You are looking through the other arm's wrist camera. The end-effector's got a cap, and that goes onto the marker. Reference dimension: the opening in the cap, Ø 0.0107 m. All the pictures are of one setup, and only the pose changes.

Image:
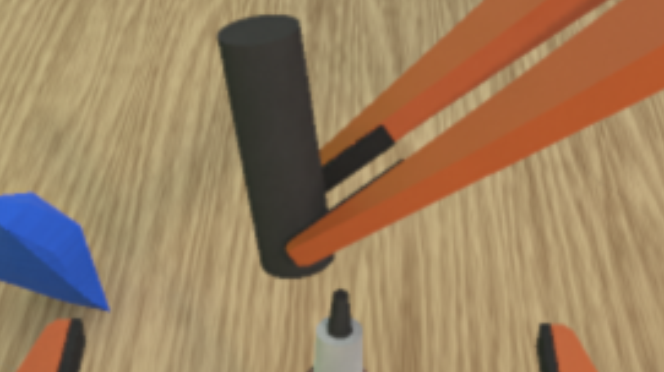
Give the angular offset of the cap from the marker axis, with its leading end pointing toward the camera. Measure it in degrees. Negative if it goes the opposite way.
8
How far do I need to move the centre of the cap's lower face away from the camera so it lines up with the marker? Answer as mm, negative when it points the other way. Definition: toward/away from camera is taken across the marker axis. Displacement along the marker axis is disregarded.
-5.9

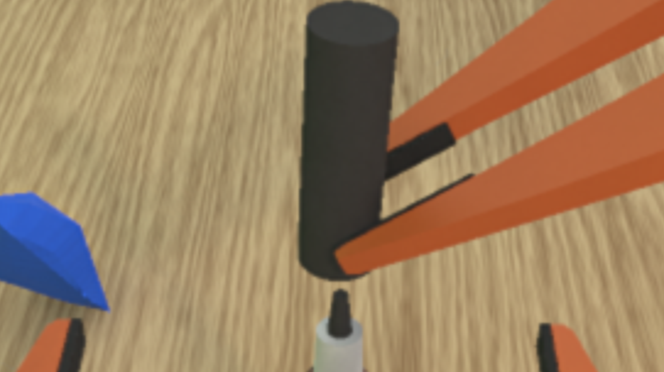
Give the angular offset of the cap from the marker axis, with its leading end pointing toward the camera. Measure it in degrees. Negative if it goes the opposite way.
0
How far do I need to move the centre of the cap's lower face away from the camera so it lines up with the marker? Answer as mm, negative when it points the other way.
5.2

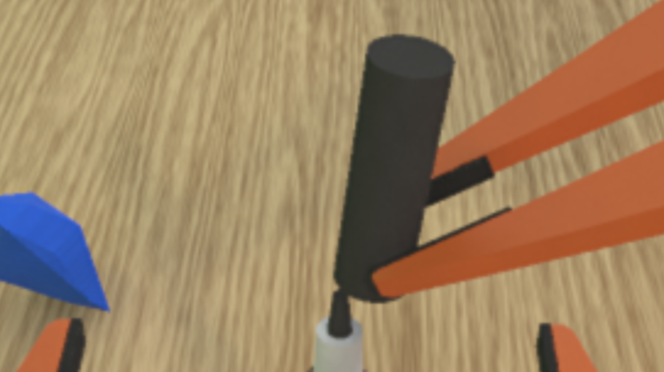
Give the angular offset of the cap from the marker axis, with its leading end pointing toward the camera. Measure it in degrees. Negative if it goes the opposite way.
2
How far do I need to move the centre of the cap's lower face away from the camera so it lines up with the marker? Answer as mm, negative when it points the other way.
2.3

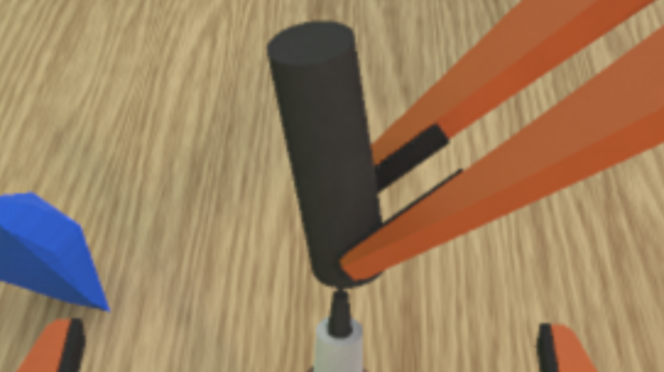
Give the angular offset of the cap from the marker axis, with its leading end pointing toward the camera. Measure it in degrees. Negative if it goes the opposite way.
1

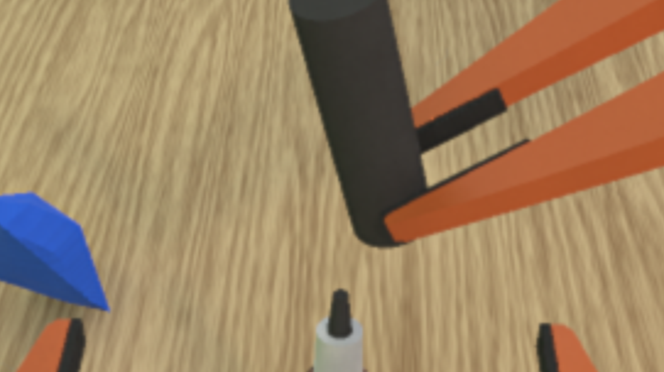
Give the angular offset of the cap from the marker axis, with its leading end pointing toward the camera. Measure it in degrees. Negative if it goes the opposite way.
-6
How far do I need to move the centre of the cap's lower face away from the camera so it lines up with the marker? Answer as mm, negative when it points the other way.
5.1

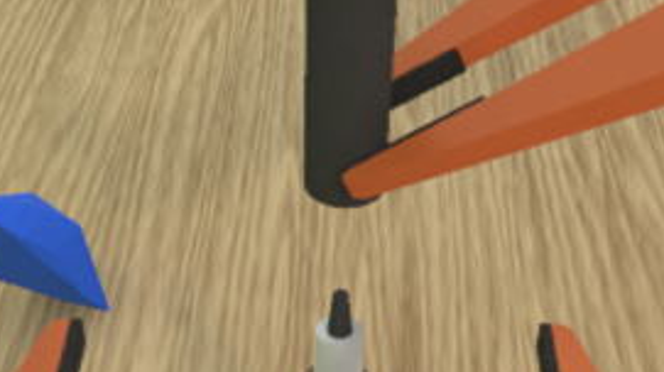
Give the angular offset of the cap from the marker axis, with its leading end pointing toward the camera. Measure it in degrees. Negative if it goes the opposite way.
0
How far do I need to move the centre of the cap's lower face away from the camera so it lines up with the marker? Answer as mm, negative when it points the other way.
0.0

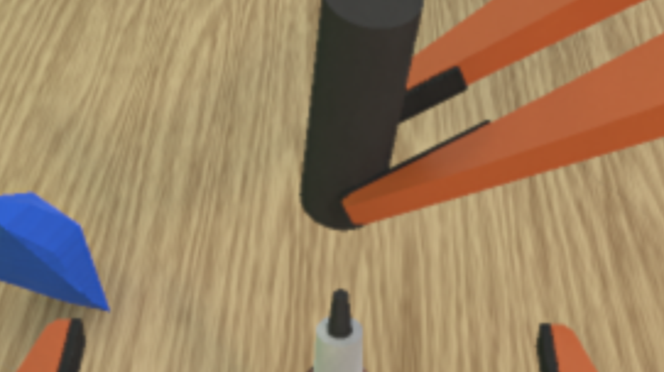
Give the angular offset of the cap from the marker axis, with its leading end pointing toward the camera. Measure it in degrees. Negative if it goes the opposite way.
-15
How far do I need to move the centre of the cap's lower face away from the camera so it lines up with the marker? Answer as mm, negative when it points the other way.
4.3

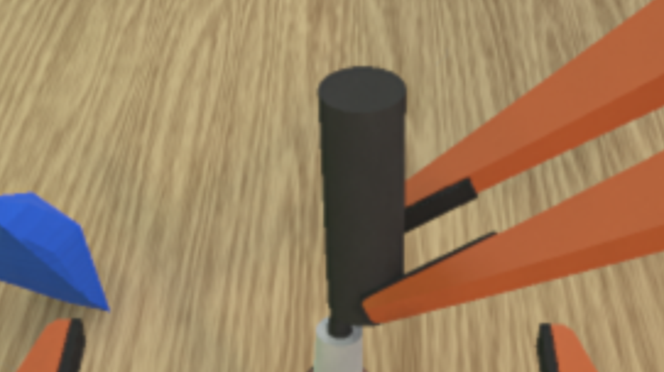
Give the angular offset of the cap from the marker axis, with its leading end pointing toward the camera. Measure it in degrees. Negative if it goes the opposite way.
0
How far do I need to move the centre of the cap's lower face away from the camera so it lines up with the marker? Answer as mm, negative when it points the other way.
2.6
